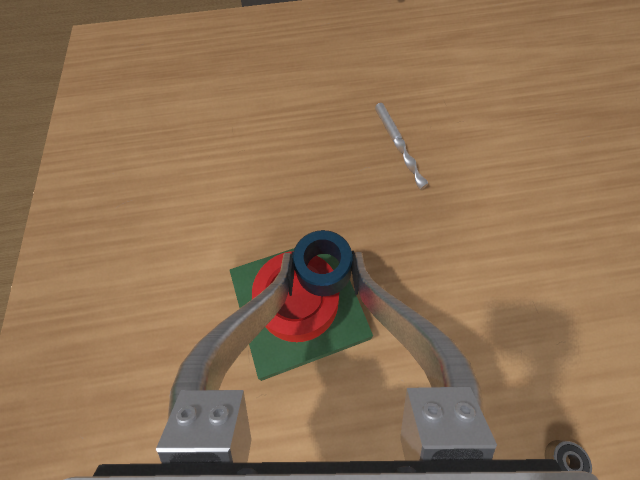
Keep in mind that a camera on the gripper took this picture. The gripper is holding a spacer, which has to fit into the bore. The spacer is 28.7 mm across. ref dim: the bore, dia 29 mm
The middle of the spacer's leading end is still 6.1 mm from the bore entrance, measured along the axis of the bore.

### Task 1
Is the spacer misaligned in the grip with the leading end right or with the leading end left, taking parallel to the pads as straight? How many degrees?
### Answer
2° right

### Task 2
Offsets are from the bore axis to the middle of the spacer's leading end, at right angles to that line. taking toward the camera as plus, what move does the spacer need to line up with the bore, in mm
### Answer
+7.5 mm

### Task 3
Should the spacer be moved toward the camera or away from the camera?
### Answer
toward the camera
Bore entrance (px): (295,290)
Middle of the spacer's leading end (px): (323,269)
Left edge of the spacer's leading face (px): (296,273)
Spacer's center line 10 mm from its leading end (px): (323,262)
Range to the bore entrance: 18.9 cm
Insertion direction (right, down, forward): [0.01, 0.44, 0.90]
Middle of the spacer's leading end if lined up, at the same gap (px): (294,286)
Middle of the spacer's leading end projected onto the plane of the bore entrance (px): (323,273)
